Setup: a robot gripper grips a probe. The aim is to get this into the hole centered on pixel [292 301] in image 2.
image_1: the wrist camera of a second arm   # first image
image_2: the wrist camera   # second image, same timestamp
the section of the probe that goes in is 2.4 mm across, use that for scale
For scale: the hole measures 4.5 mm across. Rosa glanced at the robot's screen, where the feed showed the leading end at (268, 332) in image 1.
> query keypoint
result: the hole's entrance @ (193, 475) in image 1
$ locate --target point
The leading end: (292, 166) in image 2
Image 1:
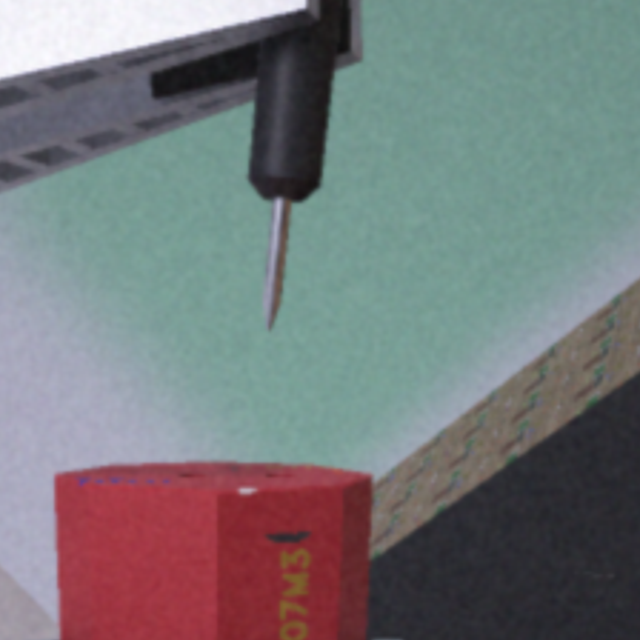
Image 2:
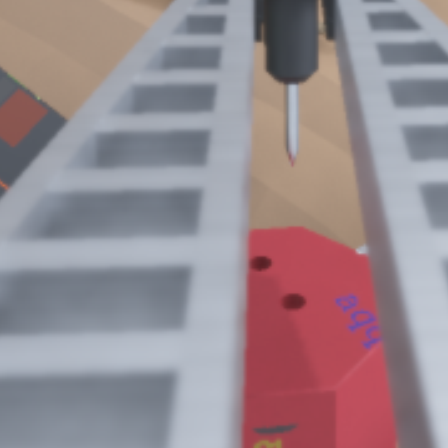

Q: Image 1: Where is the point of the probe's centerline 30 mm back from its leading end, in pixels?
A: (295, 76)

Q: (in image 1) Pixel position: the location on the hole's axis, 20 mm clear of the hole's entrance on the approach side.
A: (192, 328)

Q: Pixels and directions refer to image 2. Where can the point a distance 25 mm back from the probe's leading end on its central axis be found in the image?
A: (291, 30)

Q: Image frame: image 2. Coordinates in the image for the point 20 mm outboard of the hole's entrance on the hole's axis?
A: (291, 197)

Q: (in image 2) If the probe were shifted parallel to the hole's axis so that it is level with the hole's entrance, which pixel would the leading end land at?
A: (293, 261)

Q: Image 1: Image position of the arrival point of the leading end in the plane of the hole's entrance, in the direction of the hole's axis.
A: (265, 479)

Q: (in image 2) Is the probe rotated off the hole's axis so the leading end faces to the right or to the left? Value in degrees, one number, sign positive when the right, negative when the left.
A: 0.0

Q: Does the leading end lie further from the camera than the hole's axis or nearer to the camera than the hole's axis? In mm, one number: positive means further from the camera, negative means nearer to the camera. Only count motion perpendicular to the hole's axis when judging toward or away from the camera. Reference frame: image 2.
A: 11.4

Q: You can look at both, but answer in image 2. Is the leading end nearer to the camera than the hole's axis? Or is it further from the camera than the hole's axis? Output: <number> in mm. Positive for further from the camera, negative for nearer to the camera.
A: 11.4

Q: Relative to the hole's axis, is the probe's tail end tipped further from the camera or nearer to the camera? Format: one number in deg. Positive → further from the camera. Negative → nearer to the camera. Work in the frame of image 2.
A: 5.6

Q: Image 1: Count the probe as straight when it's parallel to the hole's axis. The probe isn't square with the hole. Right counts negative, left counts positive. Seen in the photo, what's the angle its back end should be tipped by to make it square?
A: 5.0°
